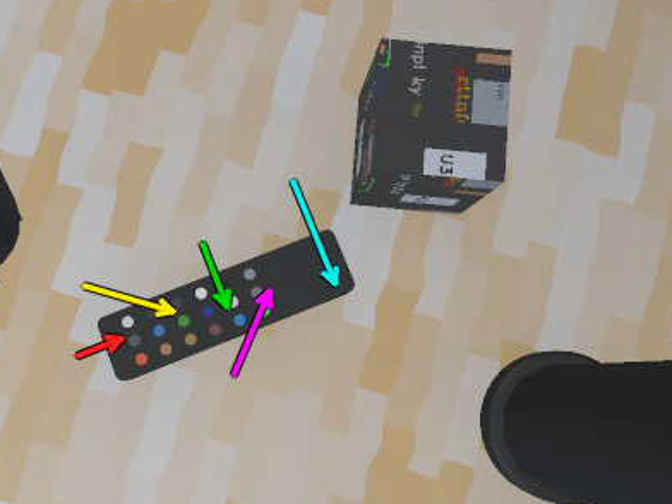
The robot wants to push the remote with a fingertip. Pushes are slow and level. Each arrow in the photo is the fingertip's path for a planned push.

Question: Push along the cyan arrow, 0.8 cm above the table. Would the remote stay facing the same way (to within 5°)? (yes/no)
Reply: no
